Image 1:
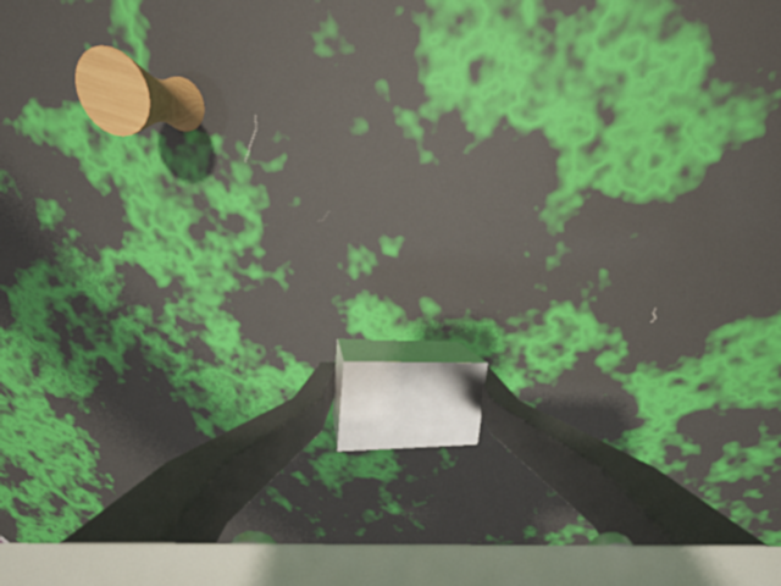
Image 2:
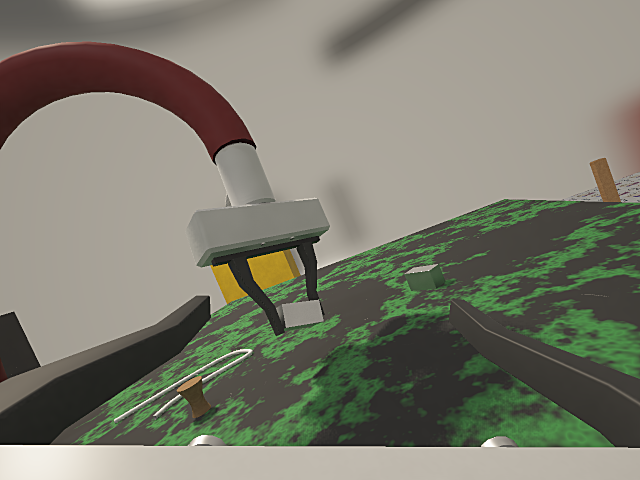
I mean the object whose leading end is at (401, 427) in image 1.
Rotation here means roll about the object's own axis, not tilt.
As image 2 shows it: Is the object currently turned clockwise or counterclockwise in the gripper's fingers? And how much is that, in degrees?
Clockwise, 13 degrees
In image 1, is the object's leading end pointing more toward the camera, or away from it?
Away
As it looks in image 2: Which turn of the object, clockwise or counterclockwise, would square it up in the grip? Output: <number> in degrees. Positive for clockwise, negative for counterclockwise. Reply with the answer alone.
-13
